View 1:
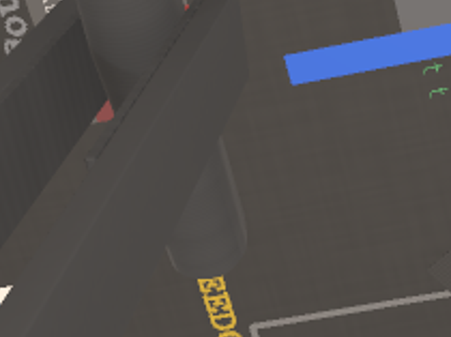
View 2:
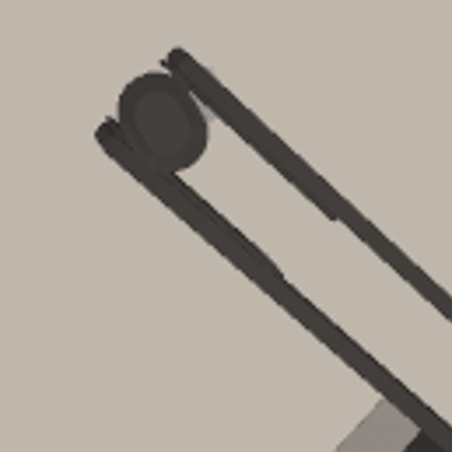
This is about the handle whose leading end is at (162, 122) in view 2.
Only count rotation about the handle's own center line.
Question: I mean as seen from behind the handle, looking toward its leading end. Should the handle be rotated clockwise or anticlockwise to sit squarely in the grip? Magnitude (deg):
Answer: Clockwise, 16°
